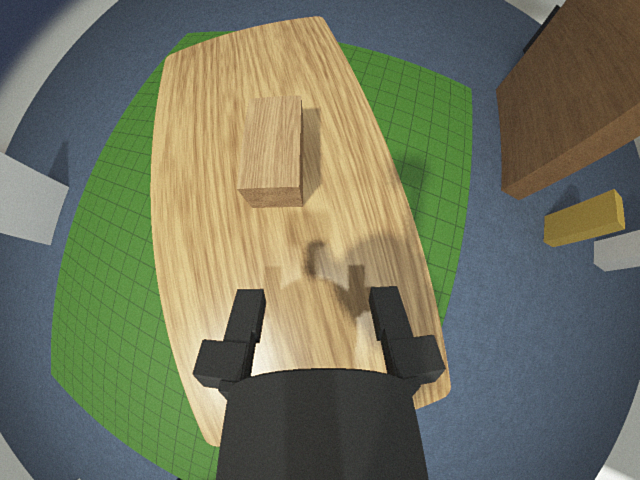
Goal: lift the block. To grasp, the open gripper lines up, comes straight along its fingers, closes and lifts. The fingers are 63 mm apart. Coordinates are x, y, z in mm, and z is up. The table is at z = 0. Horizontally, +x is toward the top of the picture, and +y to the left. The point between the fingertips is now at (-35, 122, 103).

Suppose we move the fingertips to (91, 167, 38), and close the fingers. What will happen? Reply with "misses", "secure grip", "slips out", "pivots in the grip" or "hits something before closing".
secure grip

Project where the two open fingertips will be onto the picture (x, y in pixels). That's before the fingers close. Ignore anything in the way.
(240, 160) and (303, 156)

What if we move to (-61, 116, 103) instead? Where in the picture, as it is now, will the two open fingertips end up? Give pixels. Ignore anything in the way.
(275, 338) and (379, 335)

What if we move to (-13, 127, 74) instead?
(268, 263) and (354, 261)
